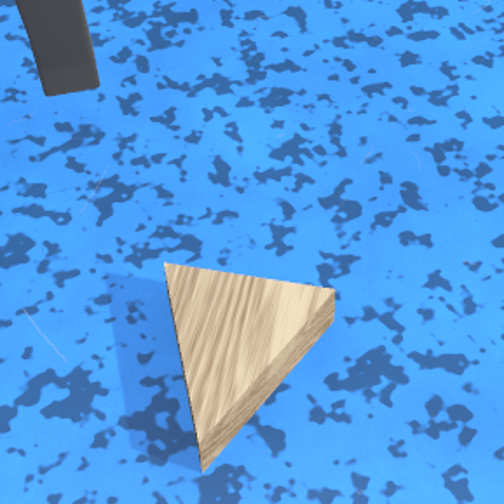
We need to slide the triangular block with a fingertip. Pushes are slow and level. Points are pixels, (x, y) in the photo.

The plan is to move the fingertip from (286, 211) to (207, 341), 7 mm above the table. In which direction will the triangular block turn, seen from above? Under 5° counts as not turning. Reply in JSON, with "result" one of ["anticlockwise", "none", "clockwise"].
{"result": "anticlockwise"}
